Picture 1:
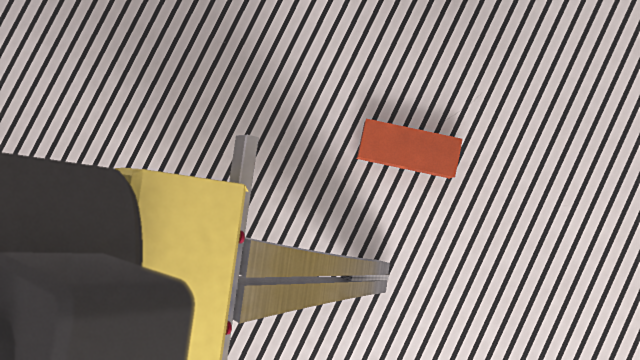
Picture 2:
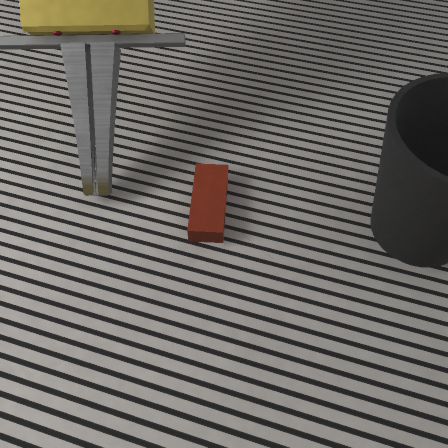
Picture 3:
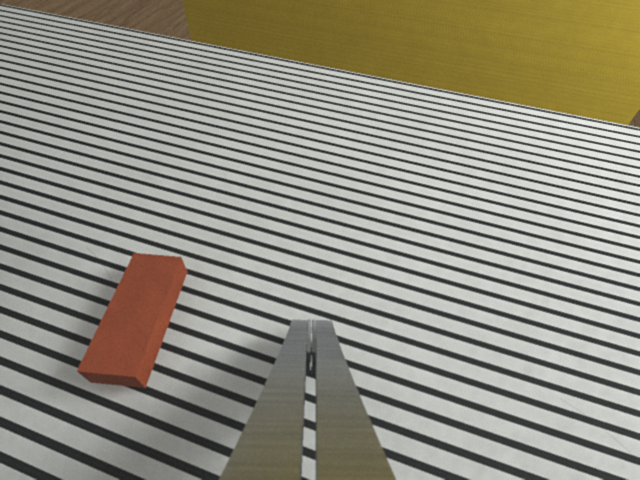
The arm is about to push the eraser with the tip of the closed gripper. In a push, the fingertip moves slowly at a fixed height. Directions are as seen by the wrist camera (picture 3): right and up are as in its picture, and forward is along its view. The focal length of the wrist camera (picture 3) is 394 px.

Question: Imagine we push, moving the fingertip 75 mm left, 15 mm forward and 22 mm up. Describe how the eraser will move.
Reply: It slides, and turns counterclockwise by about 40° (seen from above).

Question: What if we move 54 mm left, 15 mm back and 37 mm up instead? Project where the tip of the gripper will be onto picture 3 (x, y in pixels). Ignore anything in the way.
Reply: (156, 234)

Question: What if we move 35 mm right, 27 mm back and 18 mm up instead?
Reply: (418, 293)
